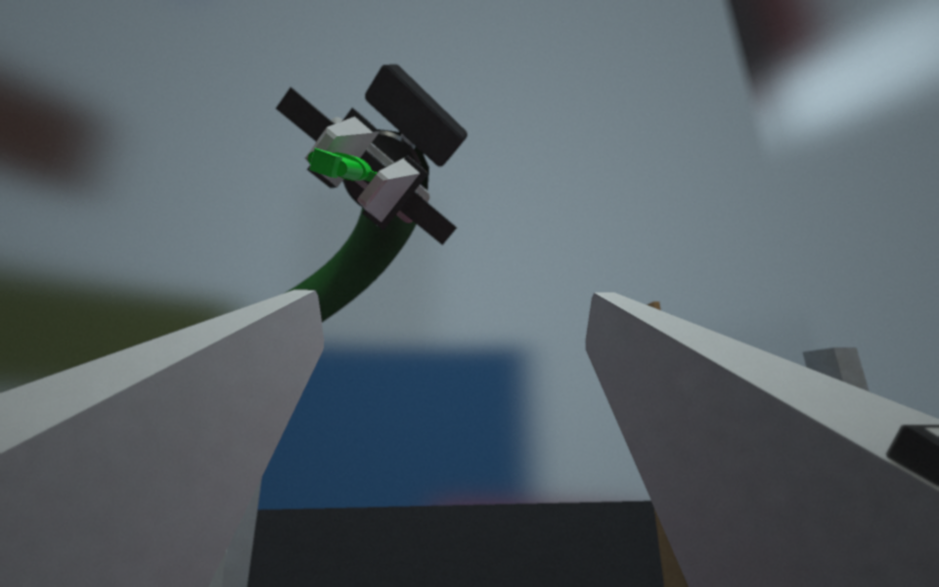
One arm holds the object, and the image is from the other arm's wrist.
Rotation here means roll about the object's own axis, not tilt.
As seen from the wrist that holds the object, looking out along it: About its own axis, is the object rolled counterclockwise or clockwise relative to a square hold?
Clockwise
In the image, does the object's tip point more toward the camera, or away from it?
Toward
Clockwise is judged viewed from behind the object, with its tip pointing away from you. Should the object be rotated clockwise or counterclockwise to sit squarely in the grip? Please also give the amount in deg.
20.7° counterclockwise
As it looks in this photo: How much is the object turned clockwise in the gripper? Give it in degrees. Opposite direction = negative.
-20.7
